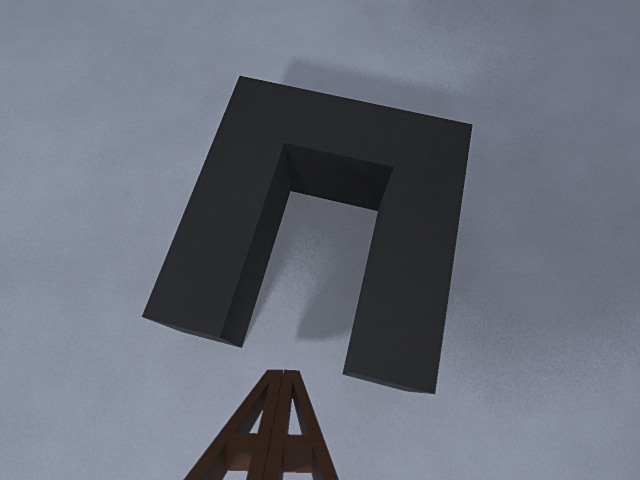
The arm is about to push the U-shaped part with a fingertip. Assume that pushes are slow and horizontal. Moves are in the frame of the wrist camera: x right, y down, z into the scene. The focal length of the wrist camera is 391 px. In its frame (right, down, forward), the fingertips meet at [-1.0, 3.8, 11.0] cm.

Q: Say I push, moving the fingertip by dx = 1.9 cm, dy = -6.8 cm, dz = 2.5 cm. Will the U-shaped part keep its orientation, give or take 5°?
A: Yes.
